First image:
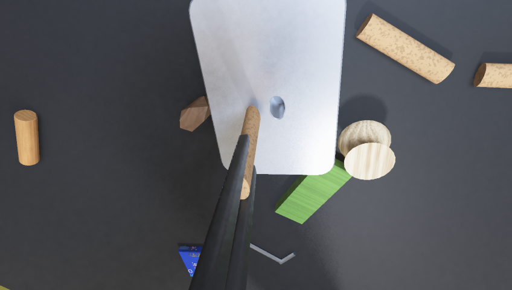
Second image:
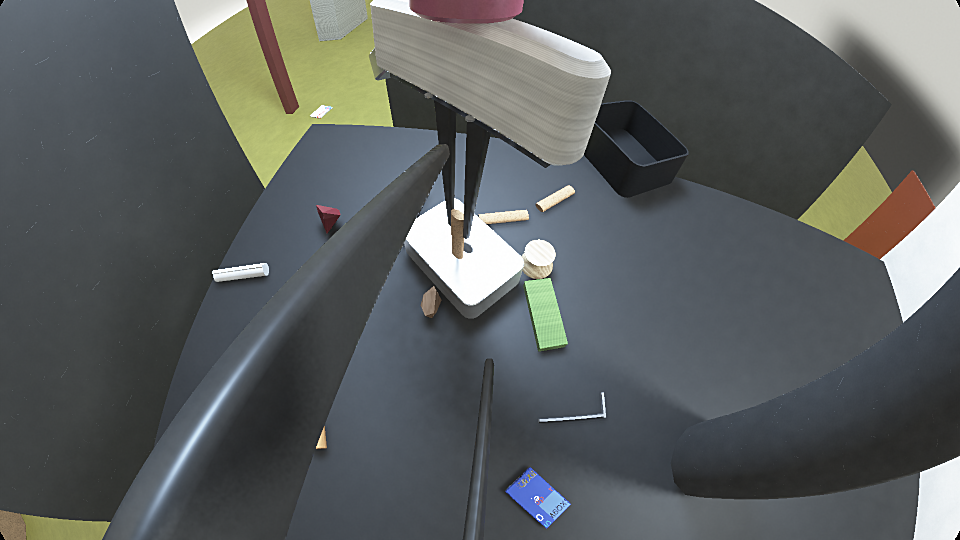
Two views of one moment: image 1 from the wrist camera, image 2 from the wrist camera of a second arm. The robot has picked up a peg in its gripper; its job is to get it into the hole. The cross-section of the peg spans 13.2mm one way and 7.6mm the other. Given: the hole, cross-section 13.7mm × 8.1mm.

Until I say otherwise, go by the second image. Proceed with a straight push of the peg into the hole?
Not yet. Roll the peg 3° clockwise, as seen from its rear end. Move the peg 8.5 mm right and 9.5 mm away from the camera. Then guide it straight in.
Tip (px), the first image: (253, 116)
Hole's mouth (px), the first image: (277, 108)
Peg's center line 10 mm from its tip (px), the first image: (251, 126)
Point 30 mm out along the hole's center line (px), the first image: (272, 141)
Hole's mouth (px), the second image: (466, 247)
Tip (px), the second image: (457, 253)
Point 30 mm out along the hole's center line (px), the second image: (466, 227)
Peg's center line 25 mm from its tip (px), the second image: (457, 236)
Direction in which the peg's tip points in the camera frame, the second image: [-0.06, 0.53, 0.85]
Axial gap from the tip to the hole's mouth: 4.6 mm
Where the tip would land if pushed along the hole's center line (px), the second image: (457, 256)
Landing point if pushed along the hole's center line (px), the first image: (254, 111)

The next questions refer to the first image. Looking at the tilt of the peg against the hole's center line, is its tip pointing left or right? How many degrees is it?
Left, 2°

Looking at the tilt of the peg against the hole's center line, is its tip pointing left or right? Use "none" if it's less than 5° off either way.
none
